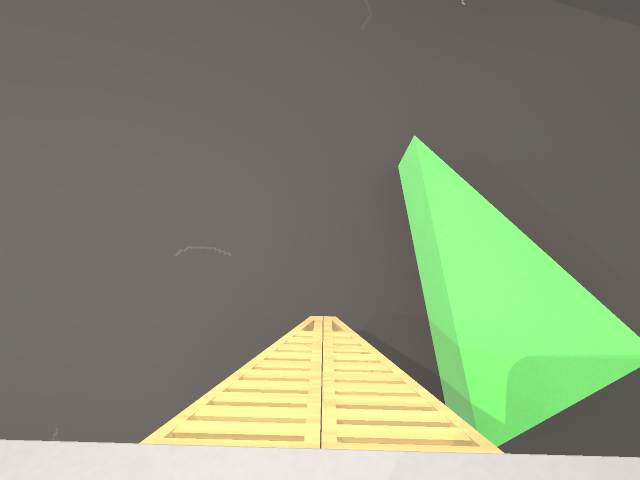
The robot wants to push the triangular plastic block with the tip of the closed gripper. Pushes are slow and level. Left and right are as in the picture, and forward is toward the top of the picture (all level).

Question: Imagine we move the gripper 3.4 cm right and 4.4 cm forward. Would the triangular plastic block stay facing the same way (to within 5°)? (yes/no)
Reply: no
